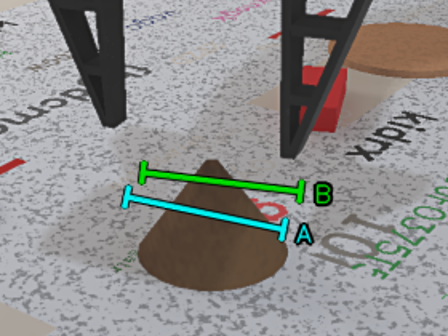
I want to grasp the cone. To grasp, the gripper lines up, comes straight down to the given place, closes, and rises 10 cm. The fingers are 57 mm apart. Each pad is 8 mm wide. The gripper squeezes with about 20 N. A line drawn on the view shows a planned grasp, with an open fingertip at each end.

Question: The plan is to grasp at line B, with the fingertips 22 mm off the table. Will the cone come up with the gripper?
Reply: No
